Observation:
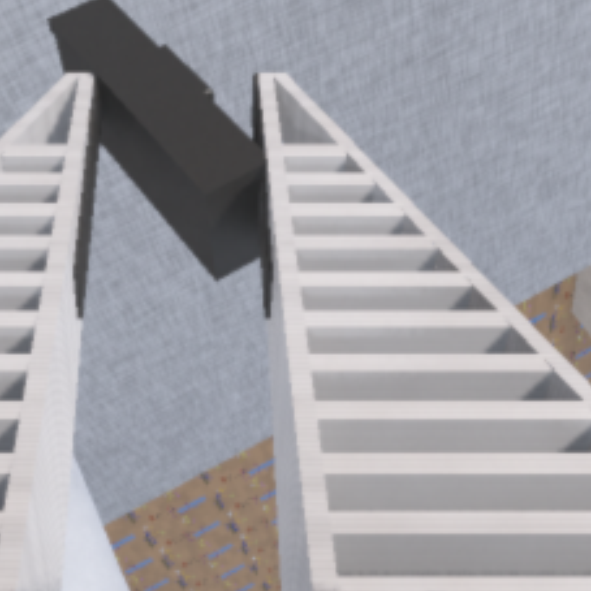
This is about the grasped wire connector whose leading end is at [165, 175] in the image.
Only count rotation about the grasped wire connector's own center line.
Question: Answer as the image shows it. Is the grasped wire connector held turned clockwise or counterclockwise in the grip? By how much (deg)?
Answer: 31.4 degrees counterclockwise
